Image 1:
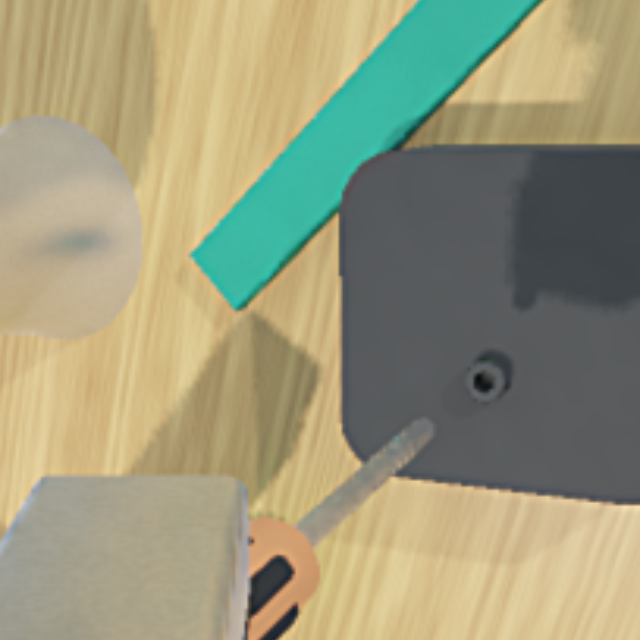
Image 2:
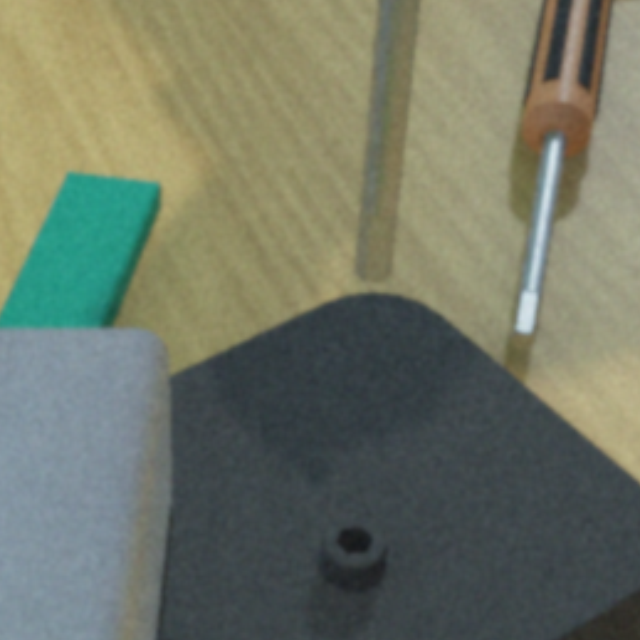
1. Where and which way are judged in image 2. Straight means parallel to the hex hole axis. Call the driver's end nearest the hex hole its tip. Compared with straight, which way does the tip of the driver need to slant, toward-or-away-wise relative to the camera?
Toward the camera
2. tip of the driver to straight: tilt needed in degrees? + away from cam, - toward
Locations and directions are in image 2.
-1.7°
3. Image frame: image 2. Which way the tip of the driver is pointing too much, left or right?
It points too much to the left.
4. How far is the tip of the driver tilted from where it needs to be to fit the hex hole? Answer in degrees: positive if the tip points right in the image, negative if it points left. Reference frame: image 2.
-2.2°
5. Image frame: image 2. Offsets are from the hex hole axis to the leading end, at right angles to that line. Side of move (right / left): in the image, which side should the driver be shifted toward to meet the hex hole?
Left
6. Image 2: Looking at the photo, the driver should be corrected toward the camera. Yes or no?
Yes
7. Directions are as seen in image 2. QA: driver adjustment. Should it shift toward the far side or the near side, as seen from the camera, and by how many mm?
Near side, 2.3 mm
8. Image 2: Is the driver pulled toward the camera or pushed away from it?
pushed
